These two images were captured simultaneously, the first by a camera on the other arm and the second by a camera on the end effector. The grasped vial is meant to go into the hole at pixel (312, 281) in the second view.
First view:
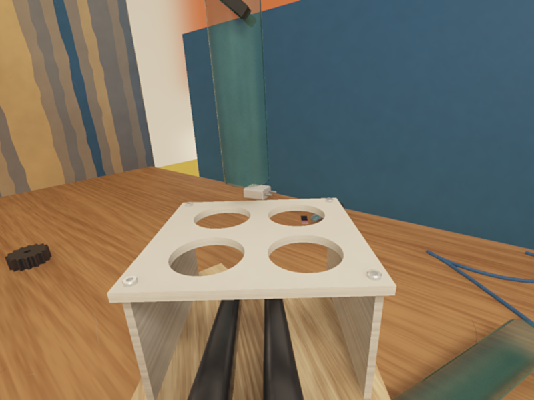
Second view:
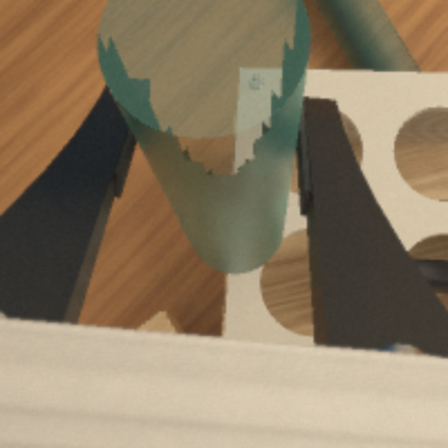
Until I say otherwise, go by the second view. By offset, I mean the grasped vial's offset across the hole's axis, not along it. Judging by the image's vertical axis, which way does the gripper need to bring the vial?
Down
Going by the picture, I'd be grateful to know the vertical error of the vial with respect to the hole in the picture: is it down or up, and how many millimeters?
Up, 13.8 mm
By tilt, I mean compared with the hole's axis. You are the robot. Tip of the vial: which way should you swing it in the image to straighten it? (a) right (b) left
a
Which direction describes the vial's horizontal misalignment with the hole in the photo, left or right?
Left
